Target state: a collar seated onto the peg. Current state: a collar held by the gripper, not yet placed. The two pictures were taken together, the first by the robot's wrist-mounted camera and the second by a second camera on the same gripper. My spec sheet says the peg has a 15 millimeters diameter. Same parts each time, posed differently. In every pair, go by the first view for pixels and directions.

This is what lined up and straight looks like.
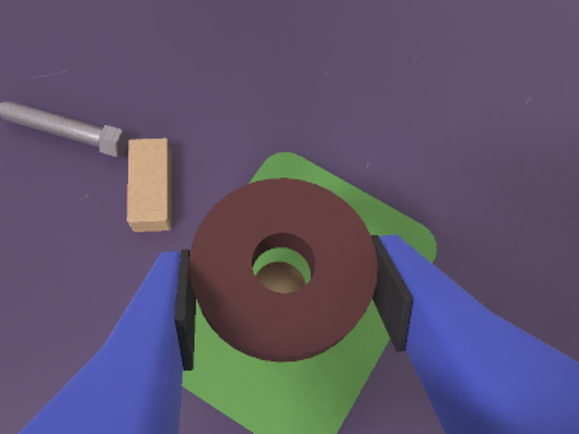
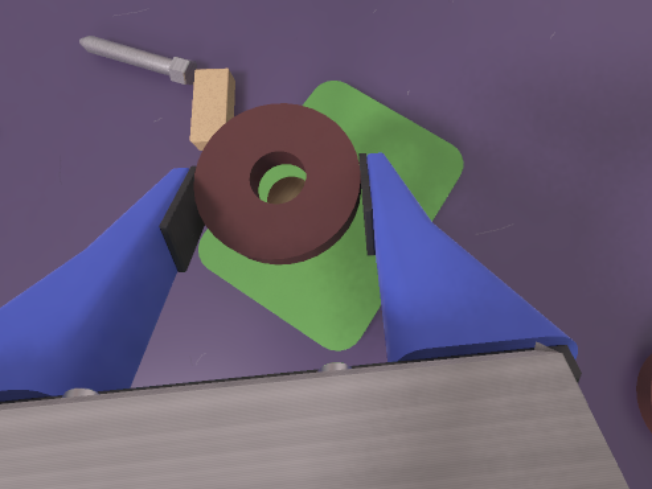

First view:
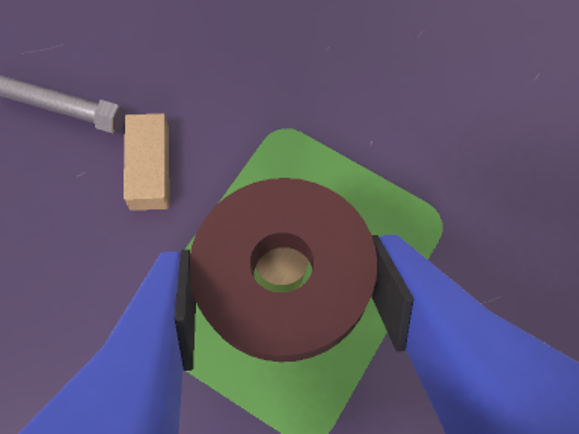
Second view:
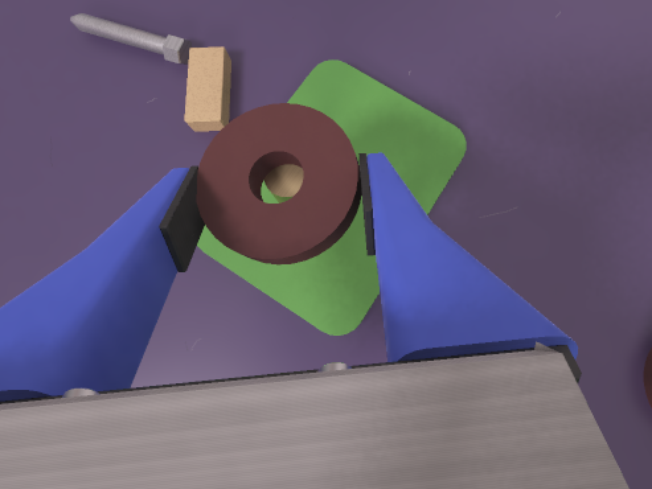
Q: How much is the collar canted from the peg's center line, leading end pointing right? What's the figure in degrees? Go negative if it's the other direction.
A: 6
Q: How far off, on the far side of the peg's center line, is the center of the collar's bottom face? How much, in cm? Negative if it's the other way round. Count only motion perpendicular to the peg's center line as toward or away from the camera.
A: -0.53
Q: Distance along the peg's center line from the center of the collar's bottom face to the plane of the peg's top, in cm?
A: 0.25 cm

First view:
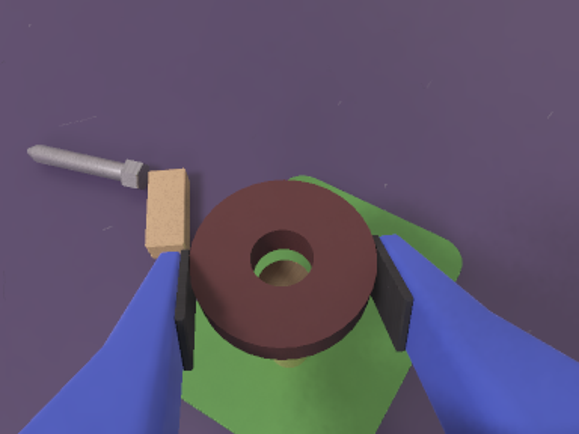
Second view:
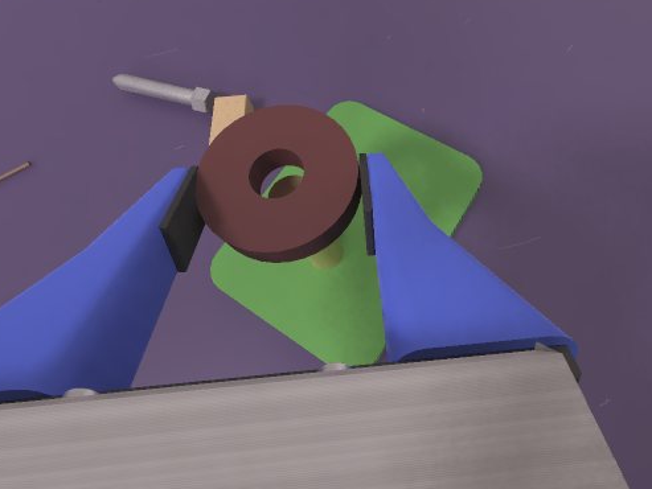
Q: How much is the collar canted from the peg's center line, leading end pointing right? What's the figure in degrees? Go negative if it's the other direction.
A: 0
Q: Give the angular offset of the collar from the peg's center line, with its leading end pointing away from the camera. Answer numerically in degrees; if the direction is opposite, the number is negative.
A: 0
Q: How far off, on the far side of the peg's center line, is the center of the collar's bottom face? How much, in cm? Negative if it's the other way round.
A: 0.00
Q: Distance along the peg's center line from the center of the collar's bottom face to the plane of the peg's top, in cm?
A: 0.57 cm

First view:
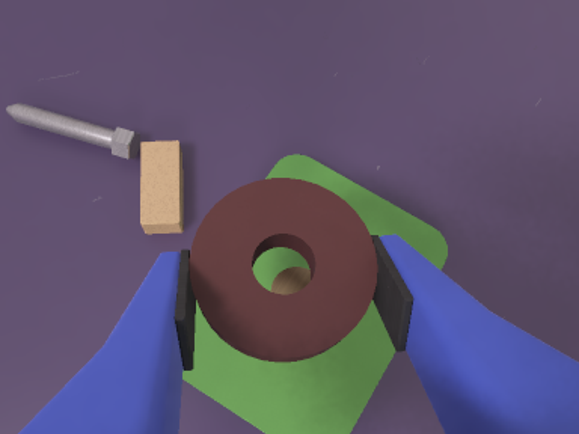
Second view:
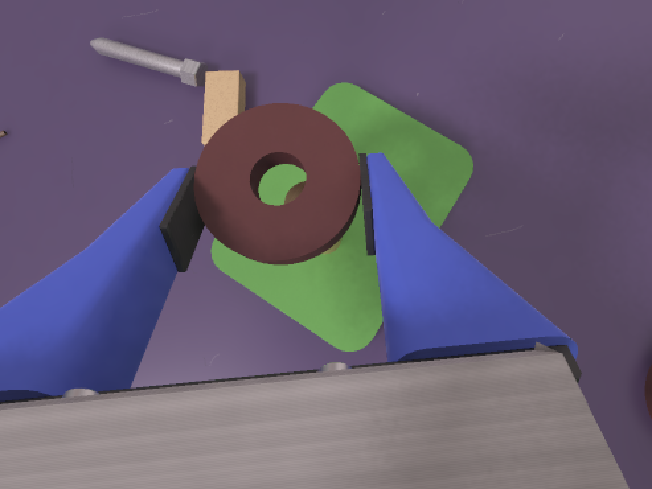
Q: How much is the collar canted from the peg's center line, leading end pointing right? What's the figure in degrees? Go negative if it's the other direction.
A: 0
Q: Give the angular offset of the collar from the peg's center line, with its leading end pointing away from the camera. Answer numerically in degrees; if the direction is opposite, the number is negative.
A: 1
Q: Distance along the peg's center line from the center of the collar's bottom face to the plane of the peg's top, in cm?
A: 1.18 cm

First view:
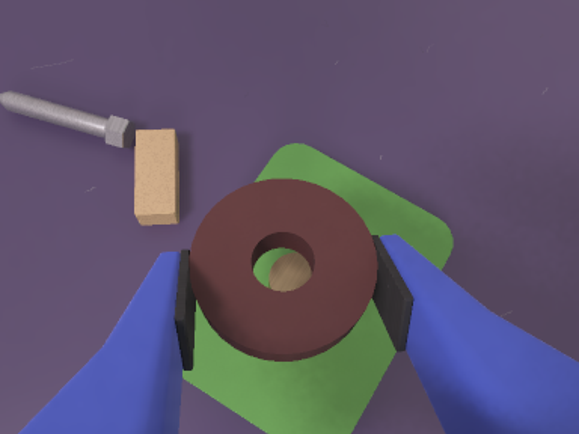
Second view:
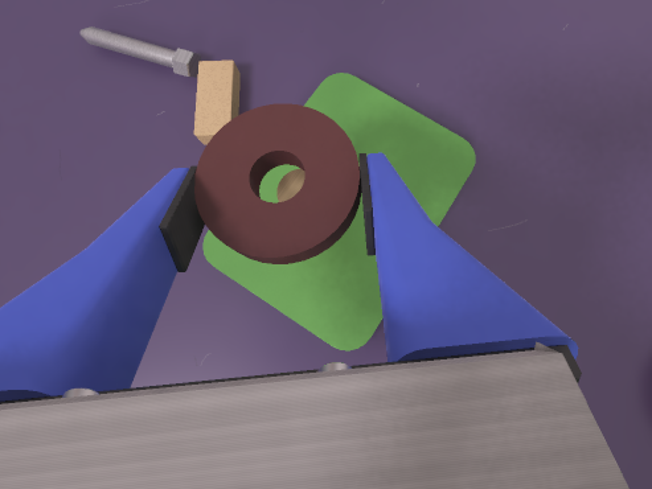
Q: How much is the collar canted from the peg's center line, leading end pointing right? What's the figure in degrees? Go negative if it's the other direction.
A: 2
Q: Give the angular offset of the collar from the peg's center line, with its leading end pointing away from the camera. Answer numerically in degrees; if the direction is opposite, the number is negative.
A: -1
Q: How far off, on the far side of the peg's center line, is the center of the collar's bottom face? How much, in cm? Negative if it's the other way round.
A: -0.13
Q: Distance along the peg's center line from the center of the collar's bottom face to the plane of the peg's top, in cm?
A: 0.36 cm

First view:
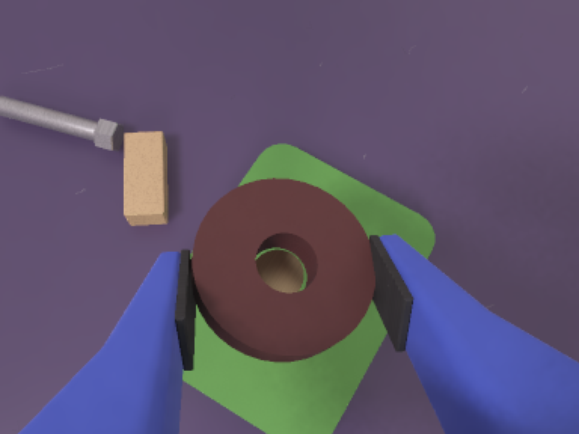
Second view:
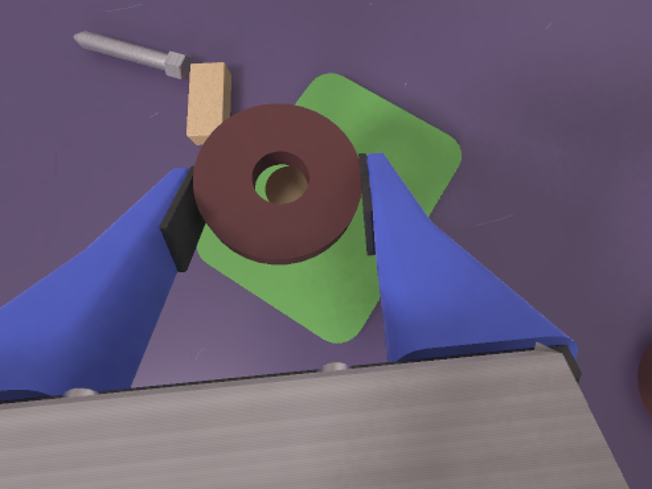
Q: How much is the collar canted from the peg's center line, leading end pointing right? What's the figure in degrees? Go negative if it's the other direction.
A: -9
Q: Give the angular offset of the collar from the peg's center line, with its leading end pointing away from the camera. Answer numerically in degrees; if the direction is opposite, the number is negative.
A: -2
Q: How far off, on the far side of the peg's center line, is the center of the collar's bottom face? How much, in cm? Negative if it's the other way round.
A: -0.30
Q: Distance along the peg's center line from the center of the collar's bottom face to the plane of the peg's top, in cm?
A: 0.84 cm
